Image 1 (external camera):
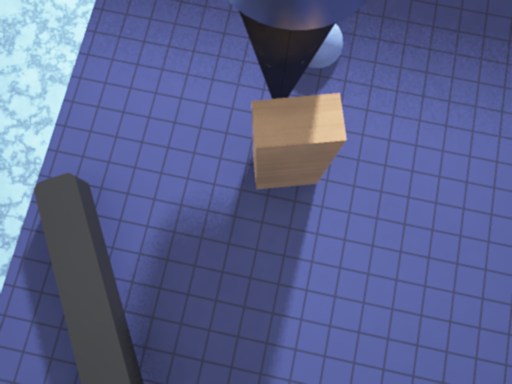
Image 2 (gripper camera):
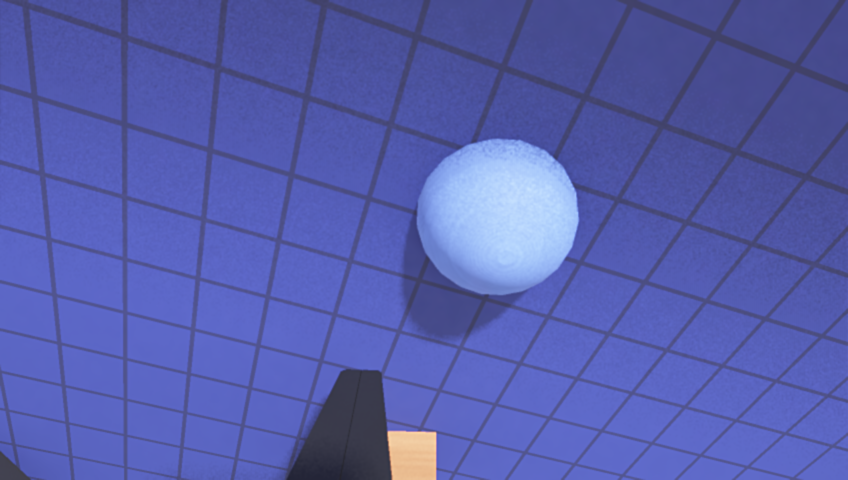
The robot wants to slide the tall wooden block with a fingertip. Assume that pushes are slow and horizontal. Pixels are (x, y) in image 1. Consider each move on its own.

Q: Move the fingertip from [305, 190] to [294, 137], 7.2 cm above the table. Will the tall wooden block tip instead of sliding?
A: Yes

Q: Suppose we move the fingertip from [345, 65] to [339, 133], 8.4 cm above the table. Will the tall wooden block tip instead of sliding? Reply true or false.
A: true
